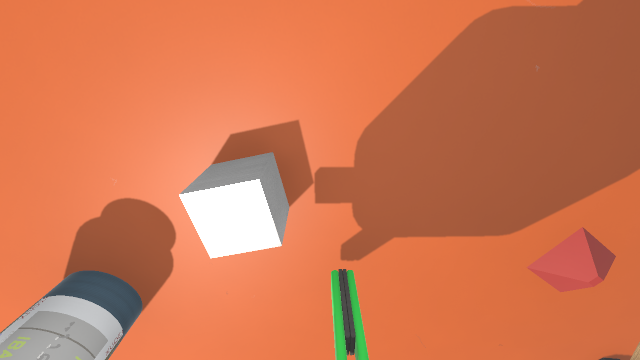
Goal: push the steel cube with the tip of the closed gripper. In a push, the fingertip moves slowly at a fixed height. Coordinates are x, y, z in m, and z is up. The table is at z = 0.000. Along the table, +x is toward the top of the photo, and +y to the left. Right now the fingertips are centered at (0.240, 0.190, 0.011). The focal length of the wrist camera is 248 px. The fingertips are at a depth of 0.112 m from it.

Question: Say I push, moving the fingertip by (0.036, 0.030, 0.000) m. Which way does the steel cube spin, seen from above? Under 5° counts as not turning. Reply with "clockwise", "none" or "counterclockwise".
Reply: counterclockwise
